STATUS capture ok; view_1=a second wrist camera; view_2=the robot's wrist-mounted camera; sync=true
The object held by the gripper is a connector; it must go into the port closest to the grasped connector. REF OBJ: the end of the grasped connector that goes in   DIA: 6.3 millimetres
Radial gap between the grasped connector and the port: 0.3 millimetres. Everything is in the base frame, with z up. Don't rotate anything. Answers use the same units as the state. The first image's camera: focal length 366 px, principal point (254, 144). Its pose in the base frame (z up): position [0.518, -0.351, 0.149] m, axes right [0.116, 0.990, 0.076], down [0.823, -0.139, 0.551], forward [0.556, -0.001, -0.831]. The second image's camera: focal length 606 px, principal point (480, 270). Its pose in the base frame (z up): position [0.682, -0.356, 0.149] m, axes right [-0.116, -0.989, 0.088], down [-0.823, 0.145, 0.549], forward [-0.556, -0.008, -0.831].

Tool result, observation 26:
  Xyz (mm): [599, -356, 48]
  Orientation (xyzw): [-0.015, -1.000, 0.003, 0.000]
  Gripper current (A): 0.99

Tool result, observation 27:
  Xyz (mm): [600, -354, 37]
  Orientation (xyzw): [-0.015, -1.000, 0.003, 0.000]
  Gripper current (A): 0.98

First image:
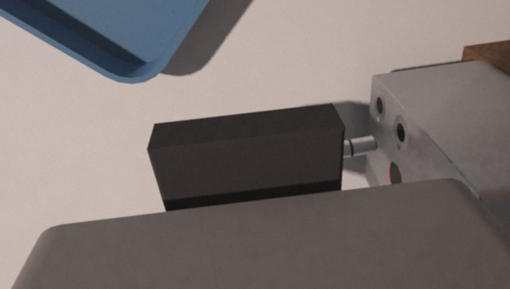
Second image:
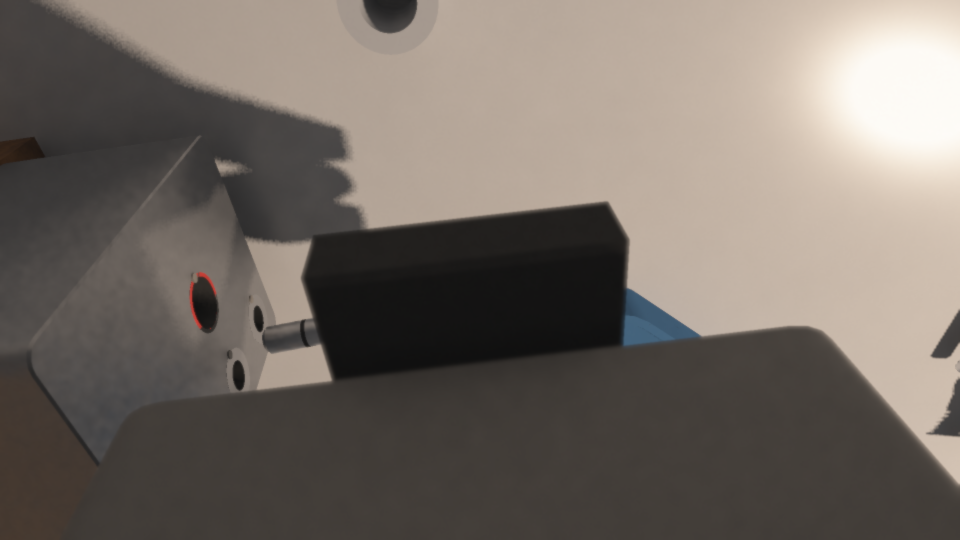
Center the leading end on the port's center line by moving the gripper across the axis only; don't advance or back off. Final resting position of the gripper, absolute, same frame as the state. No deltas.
[594, -354, 41]
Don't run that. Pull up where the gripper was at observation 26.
[599, -356, 48]
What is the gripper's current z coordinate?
37 mm
